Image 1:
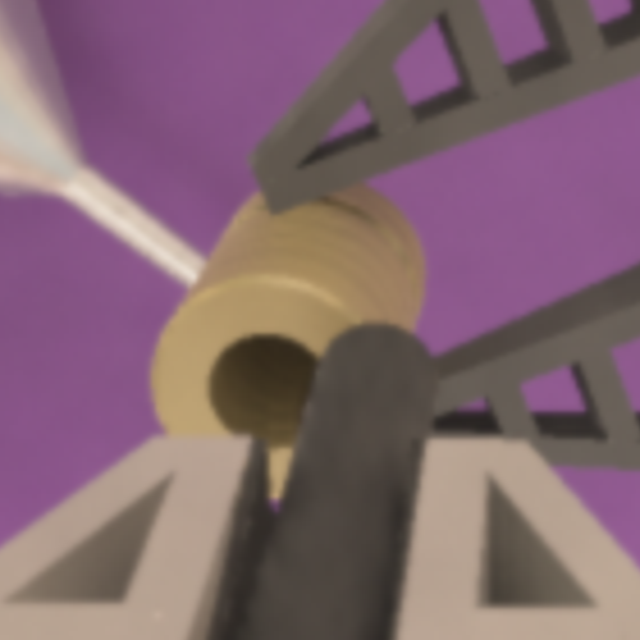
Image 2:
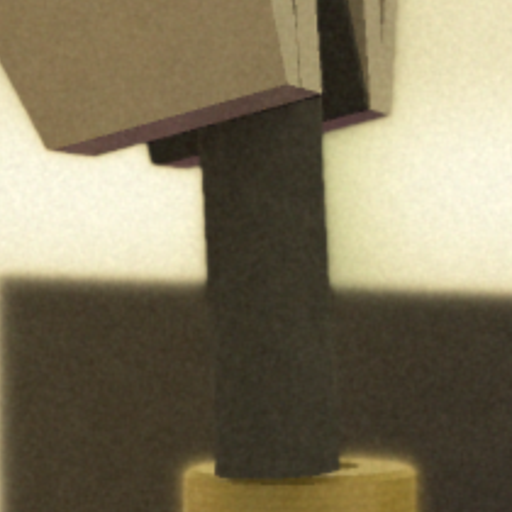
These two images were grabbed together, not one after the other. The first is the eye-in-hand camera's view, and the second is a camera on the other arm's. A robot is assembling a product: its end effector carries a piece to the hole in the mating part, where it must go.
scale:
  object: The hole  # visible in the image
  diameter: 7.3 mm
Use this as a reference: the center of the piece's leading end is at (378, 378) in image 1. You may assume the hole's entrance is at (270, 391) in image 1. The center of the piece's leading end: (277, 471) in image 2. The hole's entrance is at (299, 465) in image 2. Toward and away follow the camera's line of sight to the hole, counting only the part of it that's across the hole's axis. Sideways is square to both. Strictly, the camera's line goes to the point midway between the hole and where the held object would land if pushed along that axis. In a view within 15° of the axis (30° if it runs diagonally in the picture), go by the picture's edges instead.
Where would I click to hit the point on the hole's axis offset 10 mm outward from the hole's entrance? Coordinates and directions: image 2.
(297, 299)

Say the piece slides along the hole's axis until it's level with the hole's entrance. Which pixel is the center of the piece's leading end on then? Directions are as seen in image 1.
(378, 376)

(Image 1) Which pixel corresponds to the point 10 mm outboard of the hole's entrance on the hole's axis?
(240, 457)

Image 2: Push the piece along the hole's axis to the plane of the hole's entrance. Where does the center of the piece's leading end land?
(277, 476)

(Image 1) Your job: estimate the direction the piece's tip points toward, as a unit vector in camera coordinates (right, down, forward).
[-0.02, -0.41, 0.91]

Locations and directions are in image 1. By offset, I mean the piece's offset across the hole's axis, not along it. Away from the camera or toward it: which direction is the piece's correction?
Away from the camera.

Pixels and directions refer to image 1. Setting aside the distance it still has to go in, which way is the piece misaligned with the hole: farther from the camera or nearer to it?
Nearer

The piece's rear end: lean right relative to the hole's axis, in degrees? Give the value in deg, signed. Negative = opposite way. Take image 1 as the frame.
+2

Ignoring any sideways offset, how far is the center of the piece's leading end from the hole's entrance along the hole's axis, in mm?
0.3 mm

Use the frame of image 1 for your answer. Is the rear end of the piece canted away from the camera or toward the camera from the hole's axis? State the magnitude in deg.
away, 1°

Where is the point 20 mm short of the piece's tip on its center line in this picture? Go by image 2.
(259, 114)

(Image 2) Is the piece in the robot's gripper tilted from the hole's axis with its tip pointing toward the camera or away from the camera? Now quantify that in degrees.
away, 1°

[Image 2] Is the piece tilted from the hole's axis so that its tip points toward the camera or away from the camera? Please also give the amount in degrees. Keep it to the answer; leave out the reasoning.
away, 1°

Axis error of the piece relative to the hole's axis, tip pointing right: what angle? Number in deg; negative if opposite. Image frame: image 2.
+2

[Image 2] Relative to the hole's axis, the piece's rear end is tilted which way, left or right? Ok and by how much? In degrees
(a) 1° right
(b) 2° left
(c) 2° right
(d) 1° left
b
